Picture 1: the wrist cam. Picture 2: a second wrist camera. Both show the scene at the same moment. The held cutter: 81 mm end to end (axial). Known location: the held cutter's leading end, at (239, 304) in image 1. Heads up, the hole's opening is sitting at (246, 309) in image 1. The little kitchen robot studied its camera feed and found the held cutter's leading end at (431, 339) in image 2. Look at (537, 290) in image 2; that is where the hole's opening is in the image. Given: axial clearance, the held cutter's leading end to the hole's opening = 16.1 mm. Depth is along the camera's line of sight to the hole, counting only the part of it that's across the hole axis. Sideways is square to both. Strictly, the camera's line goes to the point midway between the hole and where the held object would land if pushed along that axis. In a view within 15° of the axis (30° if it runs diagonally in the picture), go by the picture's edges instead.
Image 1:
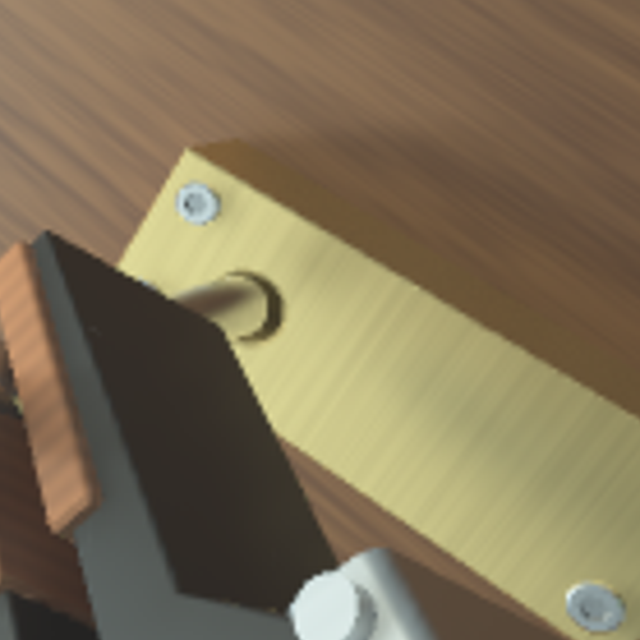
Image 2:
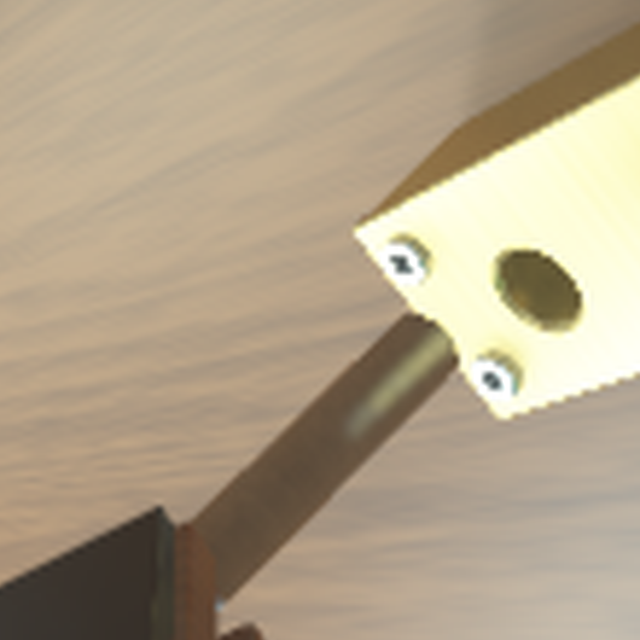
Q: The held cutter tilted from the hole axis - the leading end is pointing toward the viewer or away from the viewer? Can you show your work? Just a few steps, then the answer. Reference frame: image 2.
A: If it were straight, the held cutter would be seen about 53° from end-on
It's seen about 55° from end-on
Its tail end leans 55 - 53 = 2° away from the viewer, so its leading end points toward the viewer
Final answer: Toward
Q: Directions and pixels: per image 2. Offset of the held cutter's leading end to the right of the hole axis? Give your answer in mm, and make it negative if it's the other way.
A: -4.3
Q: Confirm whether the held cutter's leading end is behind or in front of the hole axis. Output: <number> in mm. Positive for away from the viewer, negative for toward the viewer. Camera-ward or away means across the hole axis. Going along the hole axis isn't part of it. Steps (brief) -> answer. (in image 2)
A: Image 2: leading end at (431, 339), hole at (537, 290)
Image 1: leading end at (239, 304), hole at (246, 309)
Let g be the gap along the axis, d the offset away from image 2's camera, and s the offset to the right in image 2
s ≈ -4.3 mm
In image 2 it looks 10.1 mm out along the axis: 0.76 g + 0.65 d + 0.01 s = 10.1
In image 1 it looks -0.8 mm across the axis (down is positive): -0.7 d + 0.72 s = -0.8
Solving: g = 16.2 mm, d = -3.3 mm
Final answer: -3.3
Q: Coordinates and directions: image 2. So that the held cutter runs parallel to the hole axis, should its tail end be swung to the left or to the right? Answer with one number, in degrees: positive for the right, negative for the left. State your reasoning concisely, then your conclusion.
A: Leading end at (431, 339)
30 mm back along its center line: (233, 538)
If it were straight, that would be at (242, 540)
The difference has a component of 9.3 px to the left
At about 11.48 px/mm, that's 9.3 / 11.48 = 0.8 mm
Its tail end leans asin(0.8 / 30) = 2° that way, so its leading end points to the right
Final answer: 2
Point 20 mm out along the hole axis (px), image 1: (194, 333)
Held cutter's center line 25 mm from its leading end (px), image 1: (160, 330)
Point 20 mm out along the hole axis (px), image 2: (429, 409)
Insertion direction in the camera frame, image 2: [0.62, -0.59, 0.52]
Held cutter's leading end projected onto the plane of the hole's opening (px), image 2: (519, 246)
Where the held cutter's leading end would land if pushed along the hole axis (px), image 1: (278, 286)
